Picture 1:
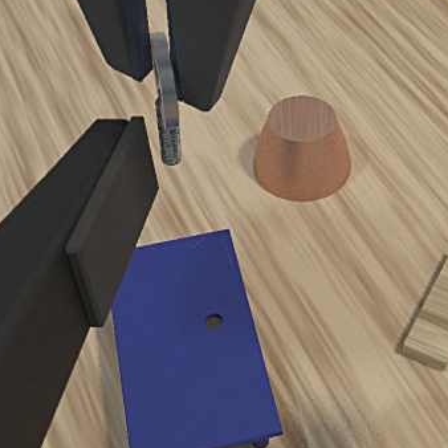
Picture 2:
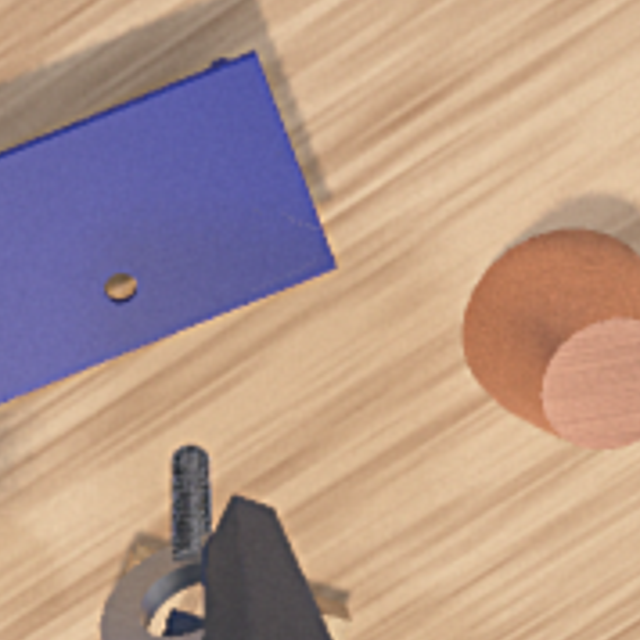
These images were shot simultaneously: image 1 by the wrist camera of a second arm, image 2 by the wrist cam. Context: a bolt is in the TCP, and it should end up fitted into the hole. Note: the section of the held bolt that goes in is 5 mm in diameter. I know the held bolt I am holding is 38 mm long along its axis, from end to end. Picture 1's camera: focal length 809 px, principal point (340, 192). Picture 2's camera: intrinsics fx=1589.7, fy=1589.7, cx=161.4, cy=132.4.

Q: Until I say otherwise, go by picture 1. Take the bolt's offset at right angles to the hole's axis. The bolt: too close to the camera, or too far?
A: Too far
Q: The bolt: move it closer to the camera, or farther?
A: Closer
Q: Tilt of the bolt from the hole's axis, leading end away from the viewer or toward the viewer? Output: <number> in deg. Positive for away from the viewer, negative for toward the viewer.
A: 8
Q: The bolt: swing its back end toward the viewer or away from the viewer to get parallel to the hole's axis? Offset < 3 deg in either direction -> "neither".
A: Away
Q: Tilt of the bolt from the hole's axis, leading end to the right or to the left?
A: Left
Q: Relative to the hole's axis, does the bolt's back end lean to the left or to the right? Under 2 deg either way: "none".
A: Right
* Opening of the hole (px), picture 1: (213, 321)
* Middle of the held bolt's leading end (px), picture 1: (171, 158)
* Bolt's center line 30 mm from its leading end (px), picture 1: (163, 72)
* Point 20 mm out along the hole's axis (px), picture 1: (207, 281)
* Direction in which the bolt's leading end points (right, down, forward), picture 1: [-0.12, 0.57, 0.82]
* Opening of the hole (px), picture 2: (120, 288)
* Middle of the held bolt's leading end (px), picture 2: (190, 459)
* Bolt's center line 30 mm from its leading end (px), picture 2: (192, 625)
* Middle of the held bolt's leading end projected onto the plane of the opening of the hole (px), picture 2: (137, 257)
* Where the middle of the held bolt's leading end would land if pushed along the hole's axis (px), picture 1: (197, 311)
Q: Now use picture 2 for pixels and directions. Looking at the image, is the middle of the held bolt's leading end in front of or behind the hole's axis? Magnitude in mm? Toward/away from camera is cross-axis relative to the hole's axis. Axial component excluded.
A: In front, 5 mm
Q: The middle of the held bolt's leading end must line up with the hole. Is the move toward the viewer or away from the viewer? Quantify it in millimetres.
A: Away, 5 mm
